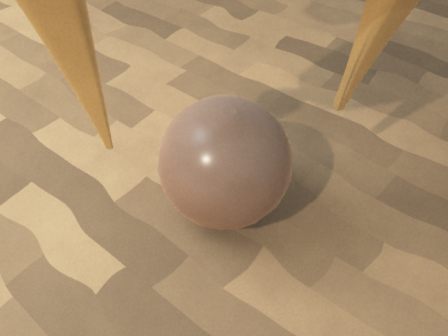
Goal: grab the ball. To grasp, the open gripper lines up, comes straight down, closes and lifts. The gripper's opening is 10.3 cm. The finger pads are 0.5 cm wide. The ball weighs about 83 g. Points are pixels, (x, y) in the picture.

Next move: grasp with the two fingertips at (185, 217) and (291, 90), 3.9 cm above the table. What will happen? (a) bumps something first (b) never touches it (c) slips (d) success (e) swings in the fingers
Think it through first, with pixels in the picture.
Way in: clear.
The fingers overlap it by 2.5 cm from their tips.
Width at the pads: 6.0 cm
Once gripped, the pads press on it about 15° from head-on.
Weight: about 83 g
Center of mass: (223, 162), 0.6 cm horizontally from the middle of where it's gripped
The pads can hold that.
Answer: d
